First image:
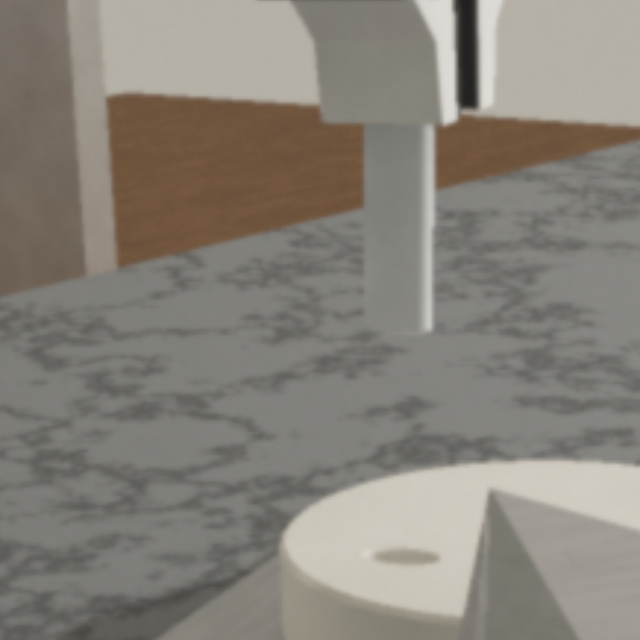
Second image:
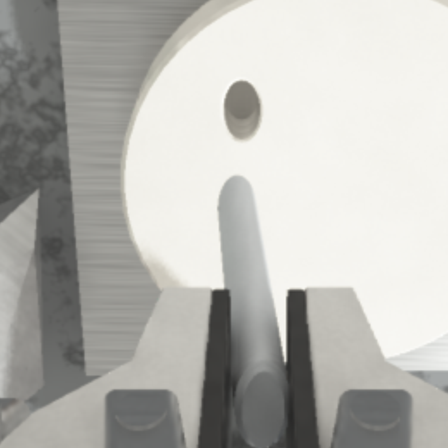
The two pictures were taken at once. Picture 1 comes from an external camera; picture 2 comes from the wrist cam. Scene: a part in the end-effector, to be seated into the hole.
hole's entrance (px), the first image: x=401, y=556
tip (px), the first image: x=397, y=332
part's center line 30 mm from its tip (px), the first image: x=398, y=152
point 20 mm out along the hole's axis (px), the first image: x=398, y=446
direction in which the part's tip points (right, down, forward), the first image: [0.00, 0.96, 0.27]
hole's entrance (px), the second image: x=241, y=110
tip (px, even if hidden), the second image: x=236, y=205
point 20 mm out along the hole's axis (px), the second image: x=241, y=150
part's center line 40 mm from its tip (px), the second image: x=258, y=370
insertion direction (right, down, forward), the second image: [-0.02, -0.31, 0.95]
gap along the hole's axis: 40.3 mm
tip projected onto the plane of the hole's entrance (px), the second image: x=237, y=113
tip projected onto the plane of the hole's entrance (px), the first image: x=402, y=558
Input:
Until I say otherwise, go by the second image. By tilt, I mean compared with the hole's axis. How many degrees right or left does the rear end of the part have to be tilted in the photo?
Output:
4° left.
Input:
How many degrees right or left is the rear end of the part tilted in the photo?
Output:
4° right.
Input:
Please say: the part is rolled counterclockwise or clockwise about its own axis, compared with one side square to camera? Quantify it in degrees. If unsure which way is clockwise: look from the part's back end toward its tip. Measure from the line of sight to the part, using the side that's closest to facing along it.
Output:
clockwise, 6°
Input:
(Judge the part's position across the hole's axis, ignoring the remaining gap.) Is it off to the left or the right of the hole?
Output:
left
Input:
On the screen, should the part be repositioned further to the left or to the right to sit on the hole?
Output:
It should be repositioned further to the right.
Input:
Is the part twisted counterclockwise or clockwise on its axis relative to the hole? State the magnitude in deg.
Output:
0°
